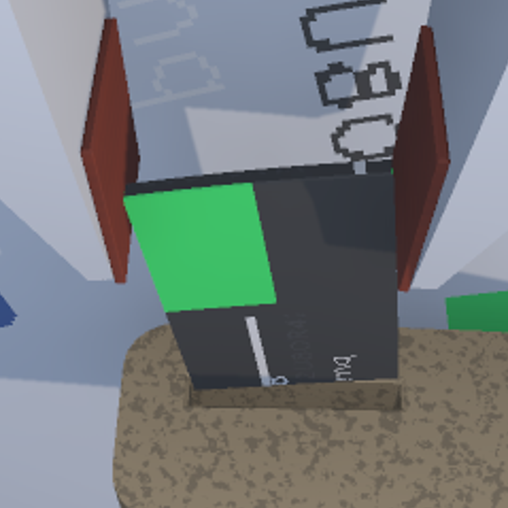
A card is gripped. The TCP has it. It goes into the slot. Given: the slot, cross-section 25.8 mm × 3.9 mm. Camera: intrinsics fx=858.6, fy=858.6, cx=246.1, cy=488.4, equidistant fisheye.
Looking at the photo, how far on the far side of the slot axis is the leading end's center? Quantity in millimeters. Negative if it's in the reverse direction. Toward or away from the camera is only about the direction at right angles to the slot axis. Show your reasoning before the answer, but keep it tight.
Leading end at (295, 377), slot at (296, 391)
Gap along the axis ≈ 2.9 mm
Pushed straight in, it lands at (294, 391)
Its miss has a component of 0.4 px towards the camera
Scale that way ≈ 6.94 px/mm
Offset = 0.4 / 6.94 = 0.1 mm
Answer: -0.1
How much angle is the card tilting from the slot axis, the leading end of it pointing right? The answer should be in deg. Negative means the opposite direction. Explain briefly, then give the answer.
Leading end at (295, 377)
30 mm back along its center line: (258, 191)
If it were straight, that would be at (312, 190)
The difference has a component of 53.4 px left
At about 11.23 px/mm, that's 53.4 / 11.23 = 4.8 mm
Its tail end leans asin(4.8 / 30) = 9° that way, so its leading end points right
Answer: +9
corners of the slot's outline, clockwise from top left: (189, 376), (400, 380), (403, 407), (188, 403)
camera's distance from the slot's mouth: 10.3 cm
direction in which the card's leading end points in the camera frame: [0.16, 0.45, 0.88]
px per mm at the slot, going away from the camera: 6.9
